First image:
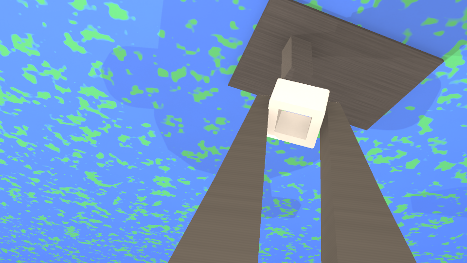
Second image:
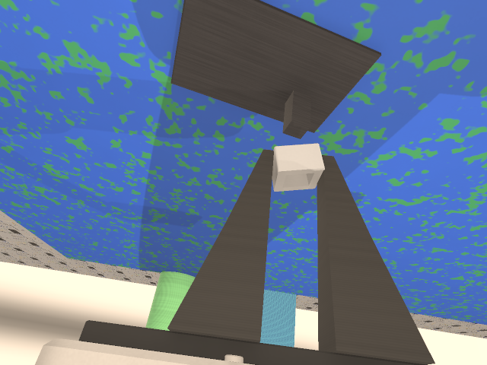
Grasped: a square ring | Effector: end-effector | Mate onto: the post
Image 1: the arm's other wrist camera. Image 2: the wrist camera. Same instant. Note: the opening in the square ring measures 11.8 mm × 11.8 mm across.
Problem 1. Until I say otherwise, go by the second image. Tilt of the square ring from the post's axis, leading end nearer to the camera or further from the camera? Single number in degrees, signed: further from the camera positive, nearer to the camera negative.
-6
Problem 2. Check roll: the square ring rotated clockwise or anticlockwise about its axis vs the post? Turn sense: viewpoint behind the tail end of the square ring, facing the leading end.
anticlockwise
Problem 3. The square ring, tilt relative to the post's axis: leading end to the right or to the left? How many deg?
left, 12 degrees
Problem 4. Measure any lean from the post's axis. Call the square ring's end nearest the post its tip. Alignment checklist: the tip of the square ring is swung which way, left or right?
left
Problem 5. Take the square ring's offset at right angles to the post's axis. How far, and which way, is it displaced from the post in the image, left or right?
1 mm left
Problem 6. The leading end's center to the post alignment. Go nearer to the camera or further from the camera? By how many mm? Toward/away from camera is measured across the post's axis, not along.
nearer, 1 mm
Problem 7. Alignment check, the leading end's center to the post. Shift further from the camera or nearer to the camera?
nearer
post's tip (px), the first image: (296, 78)
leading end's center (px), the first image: (299, 102)
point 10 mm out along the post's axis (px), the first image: (297, 96)
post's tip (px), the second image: (296, 130)
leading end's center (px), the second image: (293, 156)
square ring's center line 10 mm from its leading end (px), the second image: (297, 176)
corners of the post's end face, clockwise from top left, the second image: (291, 120), (310, 127), (300, 139), (282, 133)
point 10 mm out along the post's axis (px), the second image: (295, 146)
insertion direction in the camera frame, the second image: [0.13, -0.85, 0.52]
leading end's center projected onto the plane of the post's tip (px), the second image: (294, 131)
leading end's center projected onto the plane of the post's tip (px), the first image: (298, 76)
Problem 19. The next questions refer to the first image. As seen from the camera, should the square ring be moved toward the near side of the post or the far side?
far
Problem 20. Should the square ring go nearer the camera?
No
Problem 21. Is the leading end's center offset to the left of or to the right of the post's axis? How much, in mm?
right, 1 mm
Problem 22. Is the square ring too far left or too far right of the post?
right
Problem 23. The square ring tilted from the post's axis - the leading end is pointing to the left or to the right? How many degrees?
right, 12 degrees
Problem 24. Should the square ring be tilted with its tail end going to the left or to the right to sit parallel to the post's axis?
right
